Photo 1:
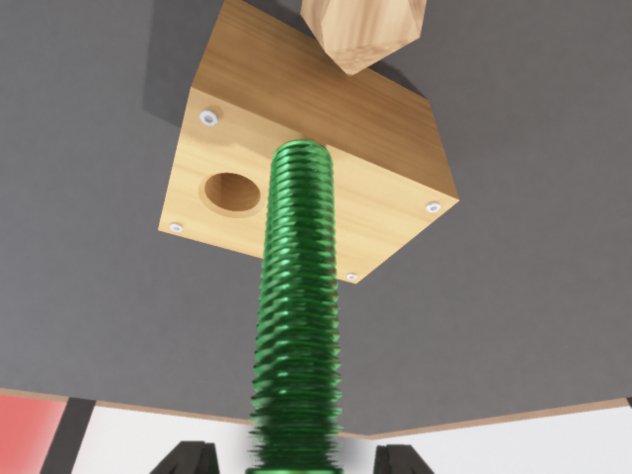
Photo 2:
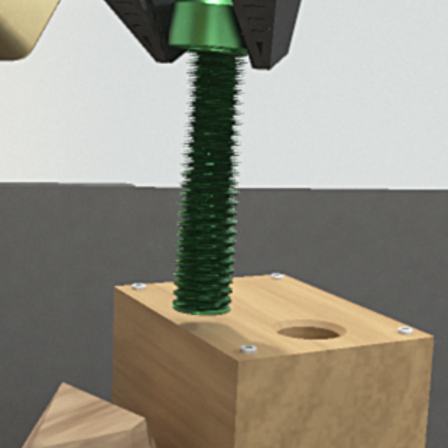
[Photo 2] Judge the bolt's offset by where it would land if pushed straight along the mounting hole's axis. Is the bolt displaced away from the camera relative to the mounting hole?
No
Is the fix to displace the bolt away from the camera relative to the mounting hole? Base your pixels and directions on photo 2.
Yes
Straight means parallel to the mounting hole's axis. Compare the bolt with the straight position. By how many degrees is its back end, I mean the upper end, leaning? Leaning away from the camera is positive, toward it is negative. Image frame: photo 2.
+3°
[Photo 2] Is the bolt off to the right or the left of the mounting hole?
It's off to the left.
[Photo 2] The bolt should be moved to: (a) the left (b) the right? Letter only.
b
